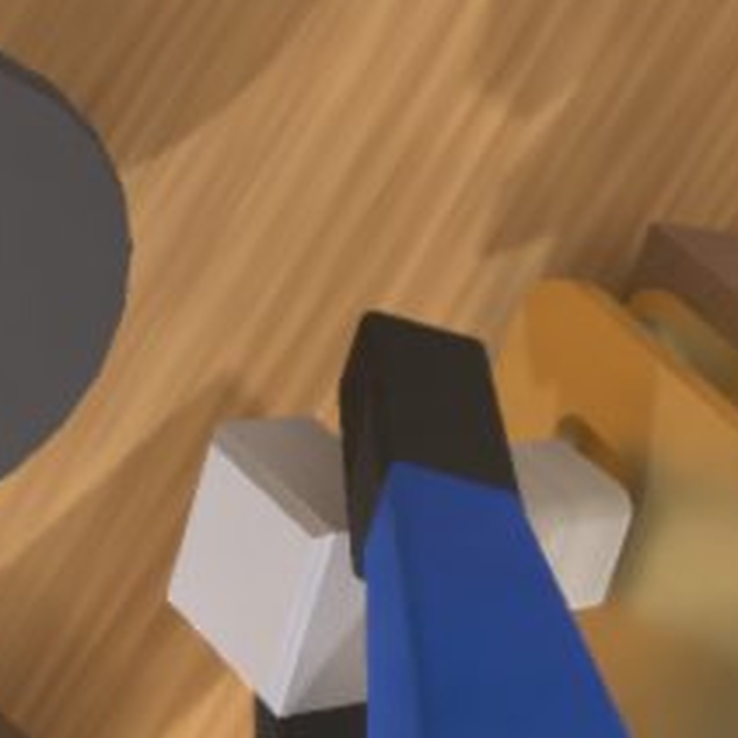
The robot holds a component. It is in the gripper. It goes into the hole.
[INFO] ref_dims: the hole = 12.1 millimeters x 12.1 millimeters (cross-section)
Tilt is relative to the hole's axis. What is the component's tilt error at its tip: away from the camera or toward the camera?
The tip is off by 9° away from the camera.
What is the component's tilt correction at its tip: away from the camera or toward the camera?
The tip needs 9° toward the camera.
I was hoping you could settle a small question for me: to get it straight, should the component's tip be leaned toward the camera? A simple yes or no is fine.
Yes
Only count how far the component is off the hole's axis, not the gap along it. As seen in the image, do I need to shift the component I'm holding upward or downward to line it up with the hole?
upward
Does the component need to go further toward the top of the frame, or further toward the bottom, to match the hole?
Further toward the top
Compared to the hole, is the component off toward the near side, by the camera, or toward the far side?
Toward the near side, 2.6 mm.
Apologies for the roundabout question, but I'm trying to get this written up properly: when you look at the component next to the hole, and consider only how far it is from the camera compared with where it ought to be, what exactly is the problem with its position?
It's too close to the camera
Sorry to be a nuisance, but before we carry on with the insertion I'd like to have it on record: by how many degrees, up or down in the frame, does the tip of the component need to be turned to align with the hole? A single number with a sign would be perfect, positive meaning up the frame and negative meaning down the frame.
-7°
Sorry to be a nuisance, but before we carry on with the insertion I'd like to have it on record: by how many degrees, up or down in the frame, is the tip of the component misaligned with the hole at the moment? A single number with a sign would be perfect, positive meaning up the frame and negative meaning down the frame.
+7°
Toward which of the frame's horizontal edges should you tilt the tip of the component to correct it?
Toward the bottom edge
